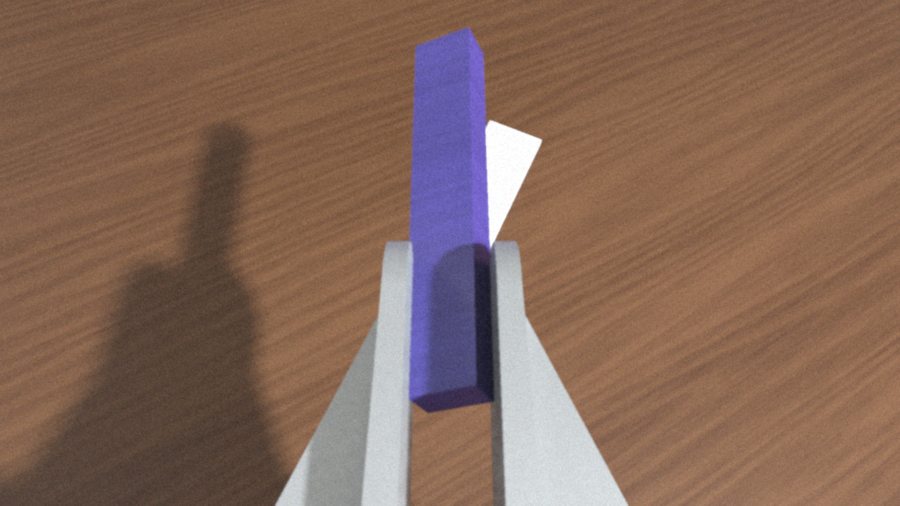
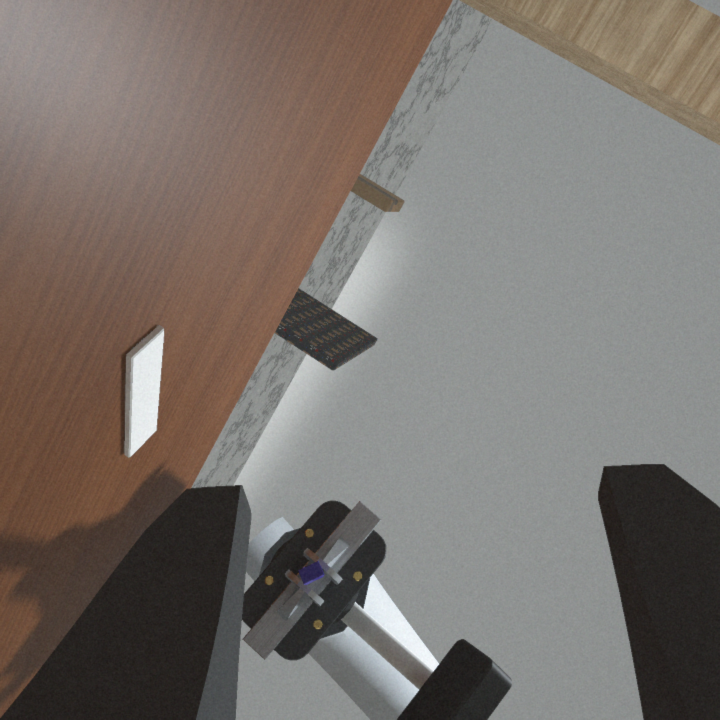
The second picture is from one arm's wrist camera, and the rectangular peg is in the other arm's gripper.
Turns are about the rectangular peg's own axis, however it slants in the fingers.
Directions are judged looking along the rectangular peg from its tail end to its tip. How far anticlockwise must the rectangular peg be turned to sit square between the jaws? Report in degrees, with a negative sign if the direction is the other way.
-25
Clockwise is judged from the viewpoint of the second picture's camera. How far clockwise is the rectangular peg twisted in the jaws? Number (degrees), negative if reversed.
+25
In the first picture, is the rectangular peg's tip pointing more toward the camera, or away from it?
away
